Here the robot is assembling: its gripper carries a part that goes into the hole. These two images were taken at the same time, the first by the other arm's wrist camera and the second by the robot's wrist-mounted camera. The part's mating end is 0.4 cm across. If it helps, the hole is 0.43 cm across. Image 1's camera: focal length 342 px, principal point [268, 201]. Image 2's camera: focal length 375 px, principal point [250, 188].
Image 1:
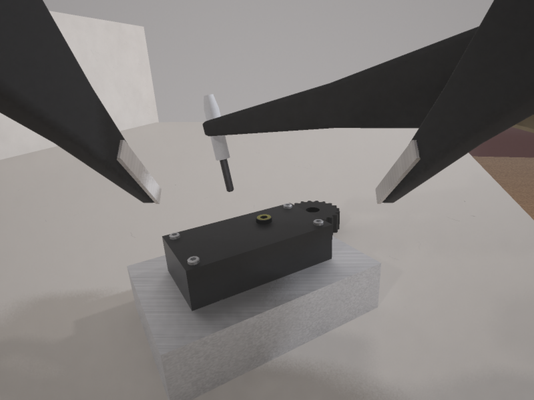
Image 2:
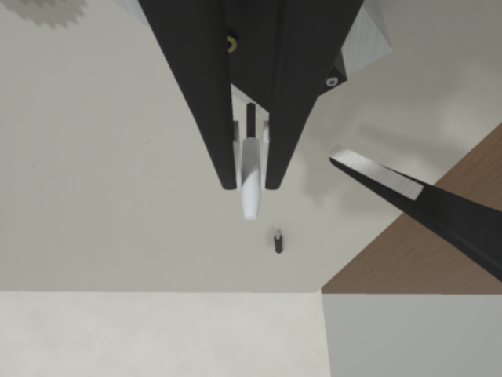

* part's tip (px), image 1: [230, 191]
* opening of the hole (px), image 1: [263, 217]
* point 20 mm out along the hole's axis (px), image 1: [261, 184]
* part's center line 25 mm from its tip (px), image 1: [219, 145]
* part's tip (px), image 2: [251, 104]
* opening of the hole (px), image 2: [226, 44]
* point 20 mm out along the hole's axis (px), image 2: [226, 79]
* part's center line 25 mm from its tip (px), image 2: [251, 157]
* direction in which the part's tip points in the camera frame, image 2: [0.00, -0.94, 0.35]
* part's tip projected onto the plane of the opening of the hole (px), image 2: [250, 72]
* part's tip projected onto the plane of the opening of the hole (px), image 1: [233, 223]
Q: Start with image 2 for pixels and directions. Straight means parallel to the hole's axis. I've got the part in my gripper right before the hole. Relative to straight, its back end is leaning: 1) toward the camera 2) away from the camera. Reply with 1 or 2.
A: 2
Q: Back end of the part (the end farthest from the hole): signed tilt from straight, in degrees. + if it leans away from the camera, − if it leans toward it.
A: 9°
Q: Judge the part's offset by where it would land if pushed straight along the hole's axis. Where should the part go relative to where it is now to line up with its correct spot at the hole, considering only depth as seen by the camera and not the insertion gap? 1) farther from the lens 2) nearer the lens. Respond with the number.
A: 2
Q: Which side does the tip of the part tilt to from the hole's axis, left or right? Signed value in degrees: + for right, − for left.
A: 1
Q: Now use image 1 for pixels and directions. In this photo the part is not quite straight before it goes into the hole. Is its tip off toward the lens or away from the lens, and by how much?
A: Toward the lens, 4°
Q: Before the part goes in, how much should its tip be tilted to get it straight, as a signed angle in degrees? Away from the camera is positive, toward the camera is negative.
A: +4°
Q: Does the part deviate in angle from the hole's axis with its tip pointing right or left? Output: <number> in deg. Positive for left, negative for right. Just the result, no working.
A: -8
